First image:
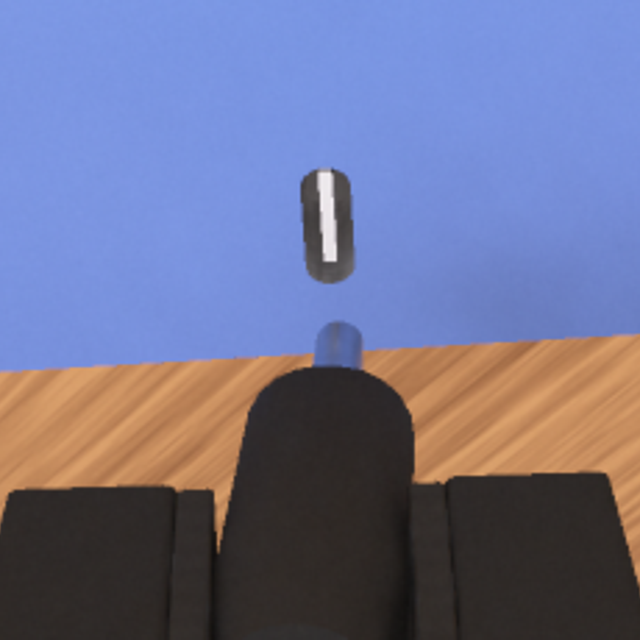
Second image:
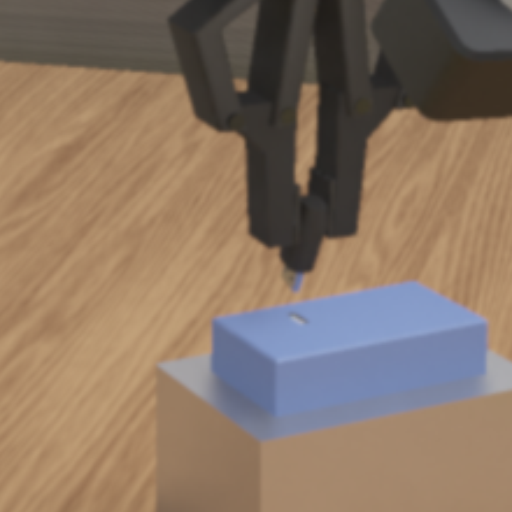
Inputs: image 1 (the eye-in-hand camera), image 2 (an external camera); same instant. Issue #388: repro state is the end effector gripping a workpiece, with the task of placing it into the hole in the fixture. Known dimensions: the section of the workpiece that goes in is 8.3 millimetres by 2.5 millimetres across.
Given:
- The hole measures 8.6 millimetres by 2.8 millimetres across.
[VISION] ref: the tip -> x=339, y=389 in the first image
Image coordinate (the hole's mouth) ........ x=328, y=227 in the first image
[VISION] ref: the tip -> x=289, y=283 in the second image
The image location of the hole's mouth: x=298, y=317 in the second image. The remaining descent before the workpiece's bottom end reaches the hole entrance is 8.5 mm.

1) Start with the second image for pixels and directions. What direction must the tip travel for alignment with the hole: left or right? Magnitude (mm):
2.4 mm right
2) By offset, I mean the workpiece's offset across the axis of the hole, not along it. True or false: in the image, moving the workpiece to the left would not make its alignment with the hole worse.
False
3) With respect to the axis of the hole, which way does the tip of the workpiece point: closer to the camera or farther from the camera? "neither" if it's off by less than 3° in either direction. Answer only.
Farther
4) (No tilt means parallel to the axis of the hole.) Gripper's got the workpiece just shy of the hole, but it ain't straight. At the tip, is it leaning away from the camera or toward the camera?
Away
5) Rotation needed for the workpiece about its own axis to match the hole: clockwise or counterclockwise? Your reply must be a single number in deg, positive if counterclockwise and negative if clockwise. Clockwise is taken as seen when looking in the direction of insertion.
3
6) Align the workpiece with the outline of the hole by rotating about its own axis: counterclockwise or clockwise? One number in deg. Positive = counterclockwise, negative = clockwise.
3
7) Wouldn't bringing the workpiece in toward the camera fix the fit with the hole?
Yes
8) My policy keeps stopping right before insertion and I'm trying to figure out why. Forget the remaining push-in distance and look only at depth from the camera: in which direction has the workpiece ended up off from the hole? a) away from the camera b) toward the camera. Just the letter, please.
a
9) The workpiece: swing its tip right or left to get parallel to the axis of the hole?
Right
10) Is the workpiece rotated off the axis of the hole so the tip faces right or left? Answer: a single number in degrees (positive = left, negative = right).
13
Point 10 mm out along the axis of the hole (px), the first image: x=331, y=355
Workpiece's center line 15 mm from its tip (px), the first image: x=318, y=545
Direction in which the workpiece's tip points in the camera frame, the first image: [0.01, -0.29, 0.96]
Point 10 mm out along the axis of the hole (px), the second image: x=298, y=283
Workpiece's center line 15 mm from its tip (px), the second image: x=302, y=238
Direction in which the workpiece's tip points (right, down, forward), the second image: [-0.15, 0.87, 0.46]
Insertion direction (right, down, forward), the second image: [0.03, 0.97, 0.22]
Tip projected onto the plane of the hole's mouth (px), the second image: x=289, y=313
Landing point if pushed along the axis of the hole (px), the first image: x=336, y=280
